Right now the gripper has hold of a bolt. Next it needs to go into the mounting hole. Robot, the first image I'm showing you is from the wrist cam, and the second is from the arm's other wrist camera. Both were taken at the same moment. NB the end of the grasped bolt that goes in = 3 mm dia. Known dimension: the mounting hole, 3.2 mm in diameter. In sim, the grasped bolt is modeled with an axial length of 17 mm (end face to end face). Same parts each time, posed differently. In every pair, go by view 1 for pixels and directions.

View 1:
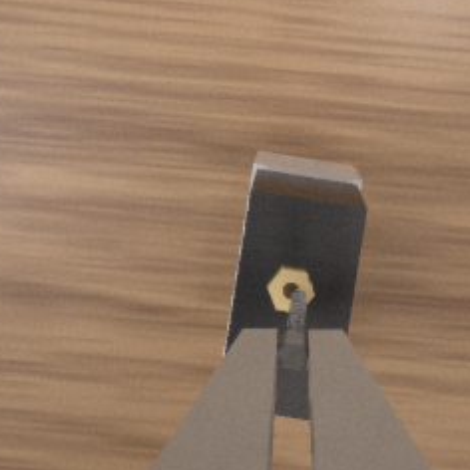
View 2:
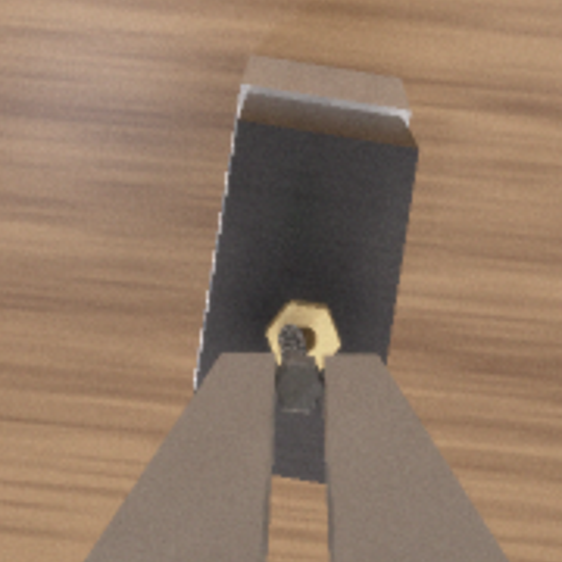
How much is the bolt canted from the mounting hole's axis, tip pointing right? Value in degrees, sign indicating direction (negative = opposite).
4

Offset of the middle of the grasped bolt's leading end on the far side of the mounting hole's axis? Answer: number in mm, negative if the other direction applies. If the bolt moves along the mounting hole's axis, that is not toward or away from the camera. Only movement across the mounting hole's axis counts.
0.6

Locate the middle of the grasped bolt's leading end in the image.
(299, 296)

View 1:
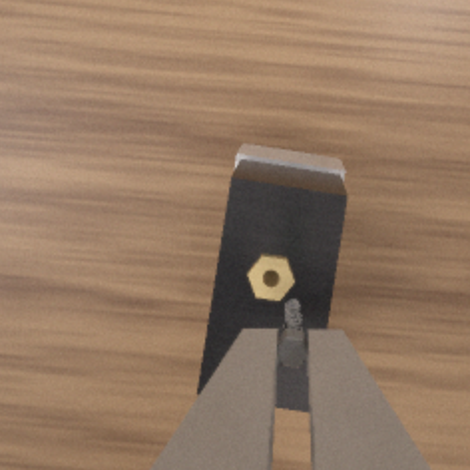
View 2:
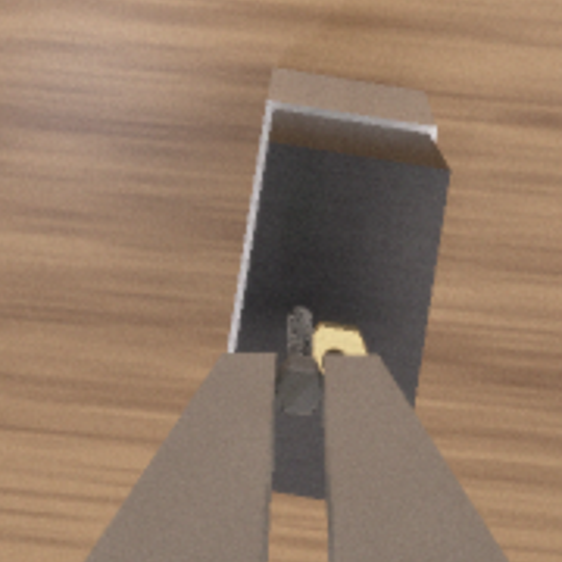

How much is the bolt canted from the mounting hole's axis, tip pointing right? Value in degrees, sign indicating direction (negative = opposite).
0

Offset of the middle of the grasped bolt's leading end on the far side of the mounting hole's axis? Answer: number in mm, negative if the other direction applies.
4.8

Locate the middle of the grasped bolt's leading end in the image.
(293, 306)

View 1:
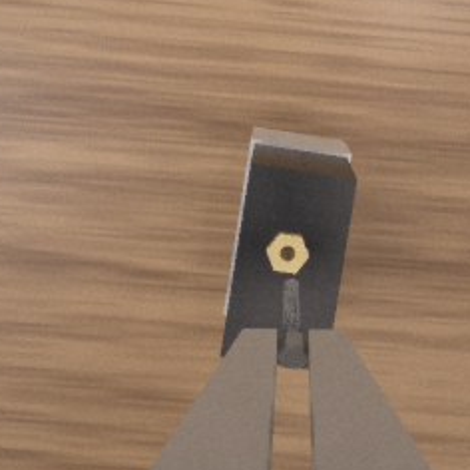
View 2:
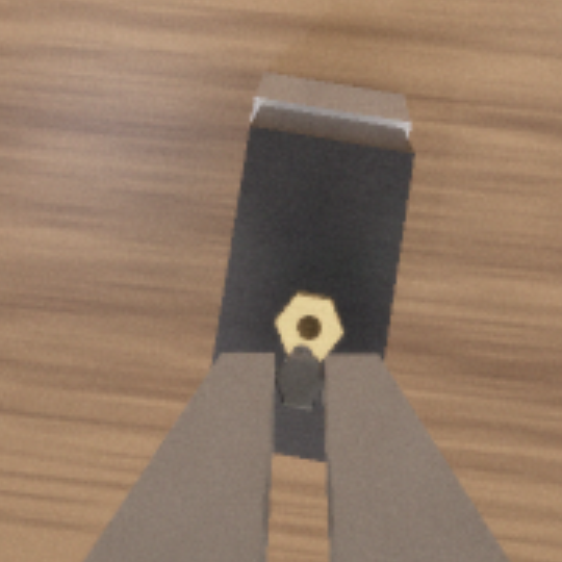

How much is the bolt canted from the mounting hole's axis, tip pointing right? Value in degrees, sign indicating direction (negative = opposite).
1

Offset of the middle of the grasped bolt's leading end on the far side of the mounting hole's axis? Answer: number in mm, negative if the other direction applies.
1.1

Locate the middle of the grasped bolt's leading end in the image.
(291, 284)

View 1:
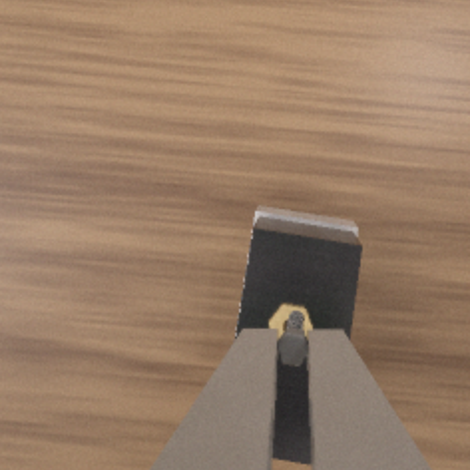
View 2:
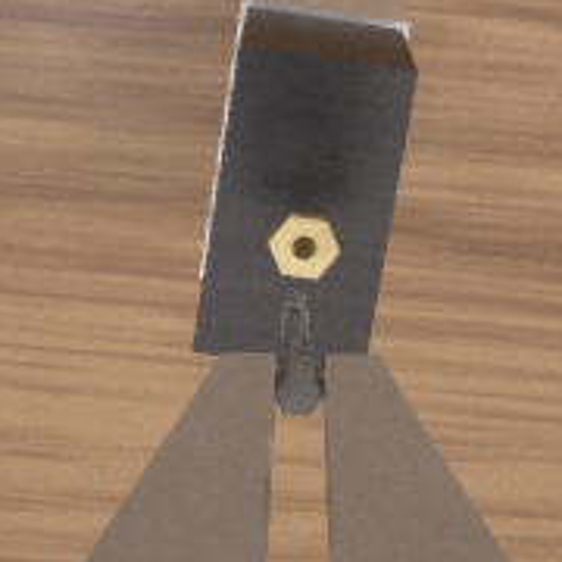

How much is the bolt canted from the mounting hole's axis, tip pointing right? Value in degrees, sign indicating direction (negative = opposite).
2

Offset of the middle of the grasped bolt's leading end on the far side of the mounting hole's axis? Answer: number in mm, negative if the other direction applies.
-3.4

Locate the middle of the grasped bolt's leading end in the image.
(296, 318)

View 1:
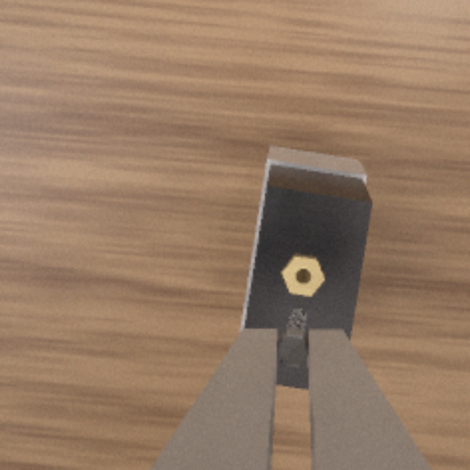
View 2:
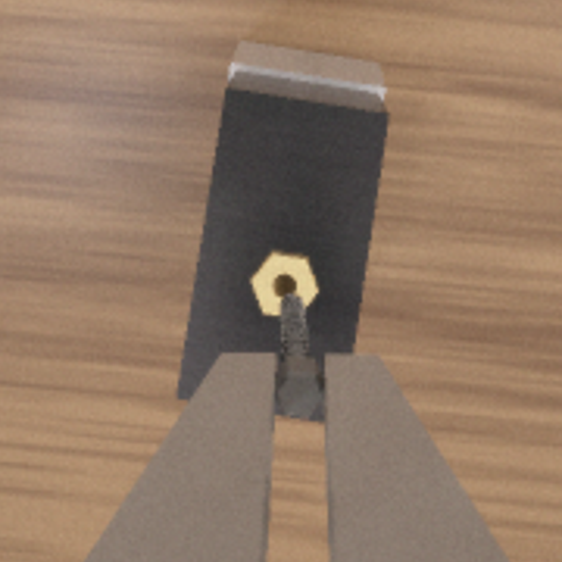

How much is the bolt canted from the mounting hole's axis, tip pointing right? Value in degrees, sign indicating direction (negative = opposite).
3

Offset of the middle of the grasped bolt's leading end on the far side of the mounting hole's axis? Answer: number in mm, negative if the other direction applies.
2.1

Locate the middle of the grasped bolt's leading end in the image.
(298, 316)
